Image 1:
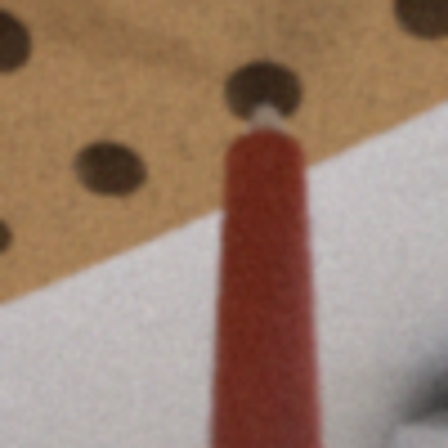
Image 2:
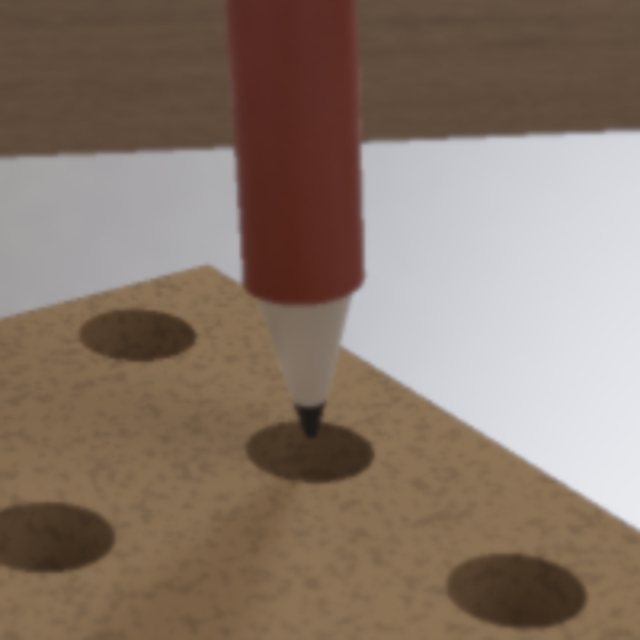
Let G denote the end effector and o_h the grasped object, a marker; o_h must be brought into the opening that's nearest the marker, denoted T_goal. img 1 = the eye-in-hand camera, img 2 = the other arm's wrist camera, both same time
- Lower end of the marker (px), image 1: (265, 100)
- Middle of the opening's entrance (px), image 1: (263, 93)
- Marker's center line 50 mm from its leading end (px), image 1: (265, 344)
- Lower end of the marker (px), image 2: (311, 435)
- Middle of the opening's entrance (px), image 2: (309, 451)
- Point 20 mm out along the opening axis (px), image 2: (321, 252)
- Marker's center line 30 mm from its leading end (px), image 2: (296, 130)
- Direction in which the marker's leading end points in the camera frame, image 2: [0.04, 0.85, 0.52]
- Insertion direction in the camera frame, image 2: [-0.05, 0.86, 0.51]
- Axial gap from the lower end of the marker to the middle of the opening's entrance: 1.4 mm
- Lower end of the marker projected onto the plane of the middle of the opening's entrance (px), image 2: (310, 449)
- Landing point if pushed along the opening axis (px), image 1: (265, 94)
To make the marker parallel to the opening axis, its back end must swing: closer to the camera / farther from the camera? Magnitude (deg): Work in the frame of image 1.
Farther, 5°
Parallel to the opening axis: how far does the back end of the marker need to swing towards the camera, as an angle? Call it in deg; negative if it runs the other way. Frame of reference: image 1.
-5
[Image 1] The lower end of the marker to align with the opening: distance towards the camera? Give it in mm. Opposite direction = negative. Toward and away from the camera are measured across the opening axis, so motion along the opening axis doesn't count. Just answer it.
+0.1
